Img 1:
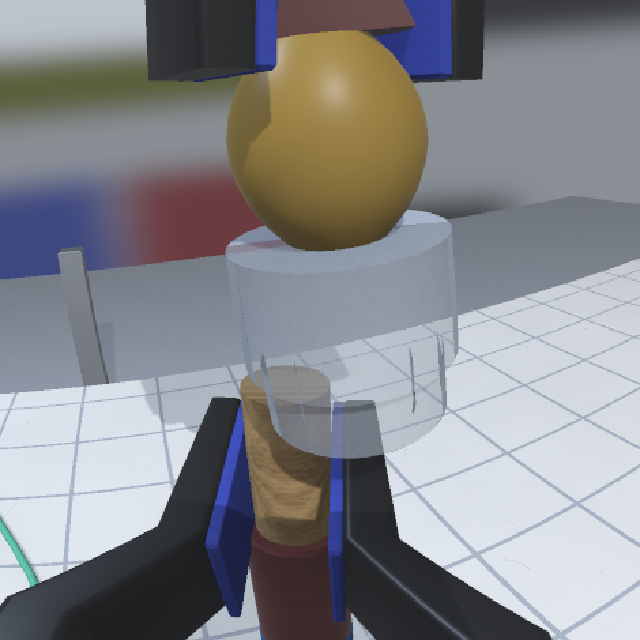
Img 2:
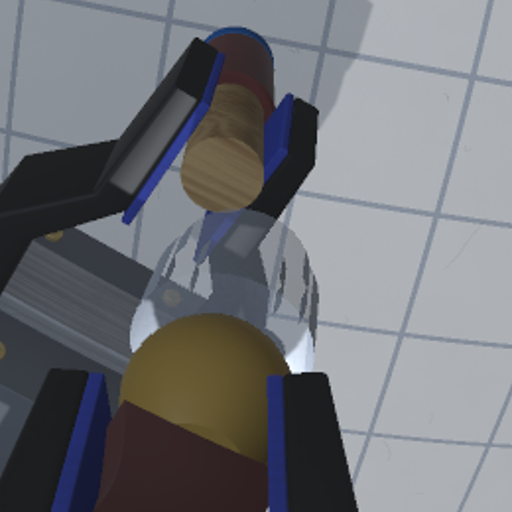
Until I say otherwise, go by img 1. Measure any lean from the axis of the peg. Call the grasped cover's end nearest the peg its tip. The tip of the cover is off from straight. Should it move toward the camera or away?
toward
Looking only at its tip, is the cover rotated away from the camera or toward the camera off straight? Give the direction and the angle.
Away from the camera, 3°
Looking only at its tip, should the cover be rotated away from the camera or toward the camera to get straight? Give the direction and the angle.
Toward the camera, 3°
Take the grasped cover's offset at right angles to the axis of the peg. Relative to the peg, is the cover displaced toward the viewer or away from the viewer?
Toward the viewer
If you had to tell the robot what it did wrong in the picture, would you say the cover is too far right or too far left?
I'd say it's too far right.
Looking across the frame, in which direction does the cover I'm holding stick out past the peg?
To the right.
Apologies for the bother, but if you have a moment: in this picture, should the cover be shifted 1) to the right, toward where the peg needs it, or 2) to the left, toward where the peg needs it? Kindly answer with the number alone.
2
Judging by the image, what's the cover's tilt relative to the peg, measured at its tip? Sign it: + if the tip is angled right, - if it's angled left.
5°
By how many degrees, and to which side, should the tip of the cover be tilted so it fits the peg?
5° to the left
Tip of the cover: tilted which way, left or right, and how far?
5° to the right
